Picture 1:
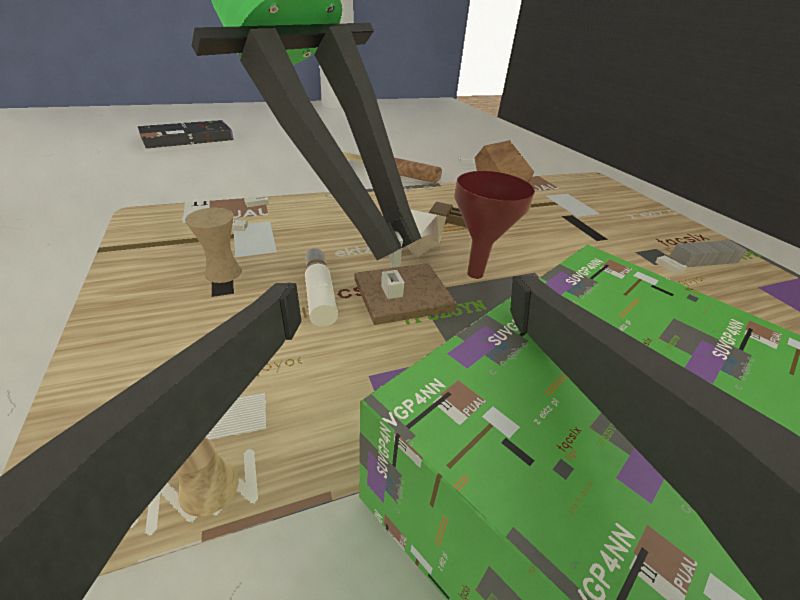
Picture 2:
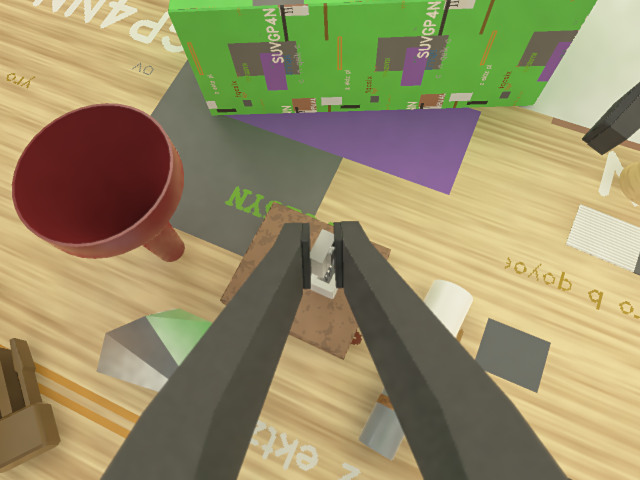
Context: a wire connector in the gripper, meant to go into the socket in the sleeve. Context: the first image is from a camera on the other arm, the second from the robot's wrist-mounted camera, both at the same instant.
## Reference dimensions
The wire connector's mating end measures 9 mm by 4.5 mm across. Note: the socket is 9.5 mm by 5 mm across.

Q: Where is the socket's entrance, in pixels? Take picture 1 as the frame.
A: [392, 277]

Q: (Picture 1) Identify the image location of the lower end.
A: [394, 262]

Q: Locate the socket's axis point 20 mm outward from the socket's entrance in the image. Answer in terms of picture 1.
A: [395, 248]

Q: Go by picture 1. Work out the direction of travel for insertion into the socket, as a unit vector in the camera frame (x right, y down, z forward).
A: [-0.07, 0.79, 0.61]

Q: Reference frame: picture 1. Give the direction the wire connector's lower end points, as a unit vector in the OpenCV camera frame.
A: [-0.06, 0.77, 0.64]

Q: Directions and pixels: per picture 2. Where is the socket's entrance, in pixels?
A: [328, 269]

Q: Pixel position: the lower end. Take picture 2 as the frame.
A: [322, 265]

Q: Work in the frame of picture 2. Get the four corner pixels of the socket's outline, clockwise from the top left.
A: [327, 256], [339, 261], [329, 283], [316, 278]

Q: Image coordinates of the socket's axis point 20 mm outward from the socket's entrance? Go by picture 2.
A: [326, 251]

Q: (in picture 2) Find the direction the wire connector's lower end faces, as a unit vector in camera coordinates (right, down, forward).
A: [0.02, 0.37, 0.93]

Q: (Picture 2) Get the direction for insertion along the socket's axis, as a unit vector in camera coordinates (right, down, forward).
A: [0.05, 0.35, 0.93]

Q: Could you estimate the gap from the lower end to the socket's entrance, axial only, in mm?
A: 9 mm

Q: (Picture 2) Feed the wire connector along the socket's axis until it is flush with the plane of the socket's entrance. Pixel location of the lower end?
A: [323, 273]

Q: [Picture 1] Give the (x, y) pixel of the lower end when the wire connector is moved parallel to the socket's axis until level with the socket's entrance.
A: [393, 275]

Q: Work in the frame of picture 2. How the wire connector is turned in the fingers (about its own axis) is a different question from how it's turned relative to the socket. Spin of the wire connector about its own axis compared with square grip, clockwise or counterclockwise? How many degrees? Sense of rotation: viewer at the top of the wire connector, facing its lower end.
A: clockwise, 28°

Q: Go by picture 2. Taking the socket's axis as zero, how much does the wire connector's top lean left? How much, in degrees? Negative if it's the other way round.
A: -2

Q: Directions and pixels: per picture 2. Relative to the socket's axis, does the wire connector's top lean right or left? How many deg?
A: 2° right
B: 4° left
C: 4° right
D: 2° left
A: A

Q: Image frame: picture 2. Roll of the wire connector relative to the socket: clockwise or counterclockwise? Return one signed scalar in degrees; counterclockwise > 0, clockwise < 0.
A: -1

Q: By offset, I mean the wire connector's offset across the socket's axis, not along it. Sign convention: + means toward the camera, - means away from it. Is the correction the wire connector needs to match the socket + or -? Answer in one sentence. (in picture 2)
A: The correction is -.

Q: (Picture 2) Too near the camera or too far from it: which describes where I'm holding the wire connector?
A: Too near the camera.

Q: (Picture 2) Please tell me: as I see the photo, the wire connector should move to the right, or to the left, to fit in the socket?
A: To the right

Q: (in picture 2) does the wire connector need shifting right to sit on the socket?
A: yes
